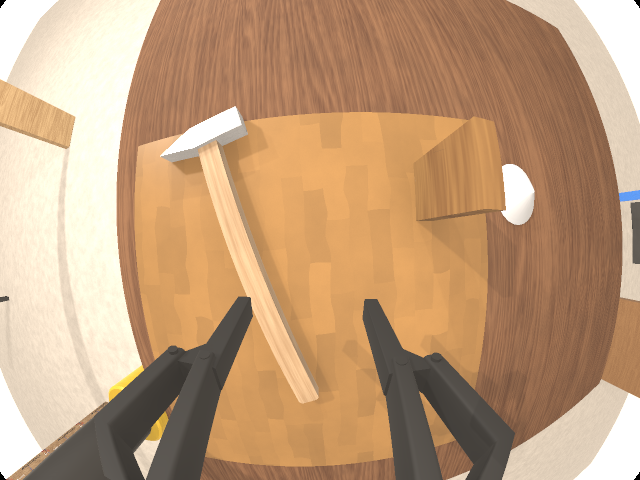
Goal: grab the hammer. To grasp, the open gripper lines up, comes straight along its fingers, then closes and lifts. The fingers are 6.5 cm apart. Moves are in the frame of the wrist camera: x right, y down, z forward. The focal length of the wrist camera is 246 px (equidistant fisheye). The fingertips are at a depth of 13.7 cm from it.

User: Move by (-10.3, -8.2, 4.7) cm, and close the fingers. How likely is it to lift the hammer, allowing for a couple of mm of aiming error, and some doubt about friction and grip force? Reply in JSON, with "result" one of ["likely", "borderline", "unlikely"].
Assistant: {"result": "unlikely"}

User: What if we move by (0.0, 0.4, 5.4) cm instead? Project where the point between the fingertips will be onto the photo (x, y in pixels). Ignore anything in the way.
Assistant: (310, 295)

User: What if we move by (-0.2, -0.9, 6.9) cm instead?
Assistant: (308, 276)

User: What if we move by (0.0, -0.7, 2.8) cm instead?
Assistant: (309, 288)

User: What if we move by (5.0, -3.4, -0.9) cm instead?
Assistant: (398, 250)
